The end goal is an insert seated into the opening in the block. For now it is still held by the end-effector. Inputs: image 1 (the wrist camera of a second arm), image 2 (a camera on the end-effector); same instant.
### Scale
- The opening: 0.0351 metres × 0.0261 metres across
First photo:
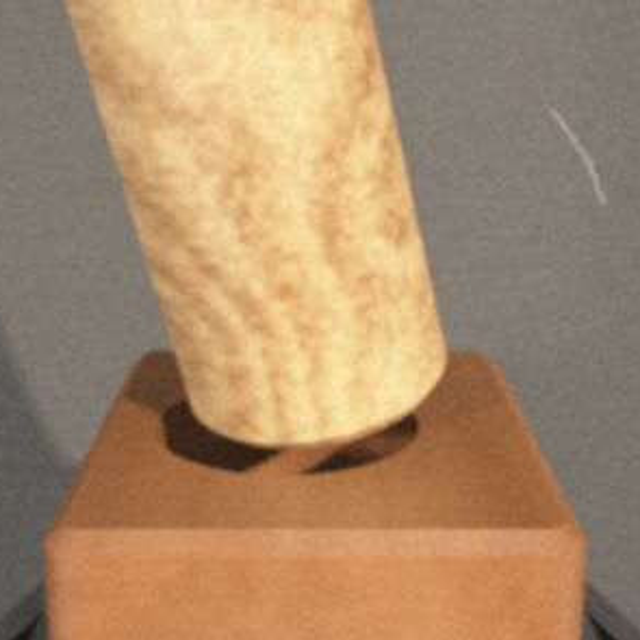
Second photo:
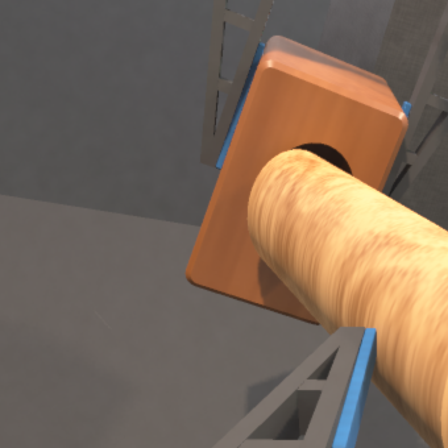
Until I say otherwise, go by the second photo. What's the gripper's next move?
Swing the insert's back end 16° left and 3° away from the camera, pivoting on its tip. Roll it 14° clockwise, as seen from its back end. Move the insert 4 mm right and 2 mm toward the camera. Then guide it straight in.
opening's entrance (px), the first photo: [287, 423]
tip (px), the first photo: [317, 382]
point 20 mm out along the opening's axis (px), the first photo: [285, 218]
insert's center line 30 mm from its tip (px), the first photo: [238, 83]
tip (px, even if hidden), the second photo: [292, 210]
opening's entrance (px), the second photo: [305, 202]
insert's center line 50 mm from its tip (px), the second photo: [350, 258]
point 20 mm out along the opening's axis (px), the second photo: [305, 222]
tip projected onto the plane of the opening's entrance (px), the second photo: [292, 206]
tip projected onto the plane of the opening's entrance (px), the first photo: [317, 416]
